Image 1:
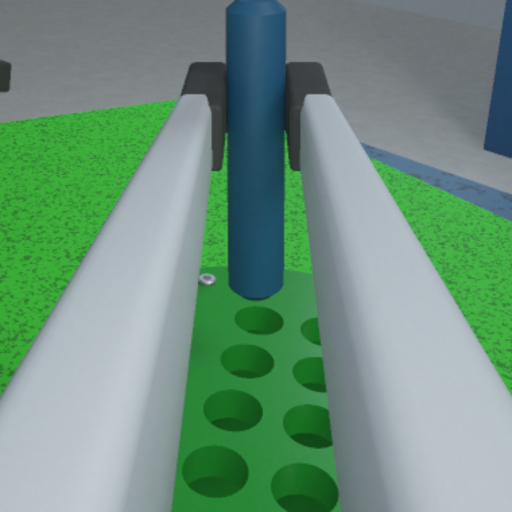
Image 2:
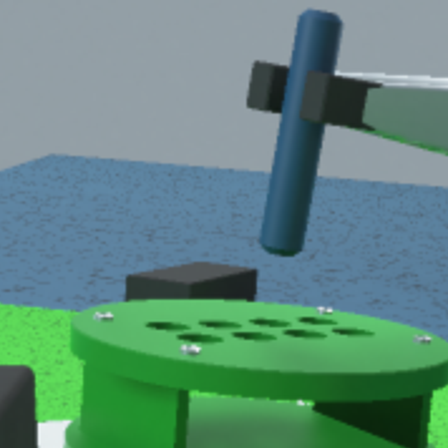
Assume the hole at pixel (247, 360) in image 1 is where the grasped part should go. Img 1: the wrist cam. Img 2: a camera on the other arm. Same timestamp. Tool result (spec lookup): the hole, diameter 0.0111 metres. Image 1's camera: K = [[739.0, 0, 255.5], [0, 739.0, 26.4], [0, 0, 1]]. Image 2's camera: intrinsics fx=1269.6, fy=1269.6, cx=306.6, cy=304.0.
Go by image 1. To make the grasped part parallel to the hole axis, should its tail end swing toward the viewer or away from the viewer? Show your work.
If it were straight, the grasped part would be seen about 60° from end-on
It's seen about 57° from end-on
Its tail end leans 60 - 57 = 3° toward the viewer, so its tip points away from the viewer
So: Away
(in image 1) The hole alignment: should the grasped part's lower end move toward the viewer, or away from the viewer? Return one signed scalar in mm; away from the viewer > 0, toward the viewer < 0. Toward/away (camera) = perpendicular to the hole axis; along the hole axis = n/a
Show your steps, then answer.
Image 1: tip at [255, 290], hole at [247, 360]
Image 2: tip at [279, 253], hole at [254, 336]
Let g be the gap along the axis, d the offset away from image 1's camera, and s the offset to the right in image 1
s ≈ 0.4 mm
In image 1 it looks 12.3 mm out along the axis: 0.82 g + 0.58 d = 12.3
In image 2 it looks 19.9 mm out along the axis: 0.98 g - 0.12 d + 0.13 s = 19.9
Solving: g = 19.5 mm, d = -6.3 mm
So: +6.3
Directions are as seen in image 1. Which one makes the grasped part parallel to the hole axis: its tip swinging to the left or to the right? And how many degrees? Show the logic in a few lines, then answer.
Tip at [255, 290]
50 mm back along its center line: [255, 36]
If it were straight, that would be at [280, 34]
The difference has a component of 24.0 px to the left
At about 5.65 px/mm, that's 24.0 / 5.65 = 4.2 mm
Its tail end leans asin(4.2 / 50) = 5° that way, so its tip points to the right
So: 5 deg left
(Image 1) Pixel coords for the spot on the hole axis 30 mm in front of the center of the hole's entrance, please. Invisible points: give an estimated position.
[260, 224]
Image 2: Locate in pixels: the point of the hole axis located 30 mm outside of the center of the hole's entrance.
[264, 209]
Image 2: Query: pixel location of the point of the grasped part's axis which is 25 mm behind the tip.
[298, 149]
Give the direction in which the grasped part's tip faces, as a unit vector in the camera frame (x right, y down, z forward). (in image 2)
[-0.18, 0.97, 0.18]
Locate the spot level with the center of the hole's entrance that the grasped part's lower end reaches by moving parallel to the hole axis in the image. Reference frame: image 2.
[272, 334]
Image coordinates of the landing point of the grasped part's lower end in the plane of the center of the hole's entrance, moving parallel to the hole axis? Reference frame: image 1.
[247, 380]
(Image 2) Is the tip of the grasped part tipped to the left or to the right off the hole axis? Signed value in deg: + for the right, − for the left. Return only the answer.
-5
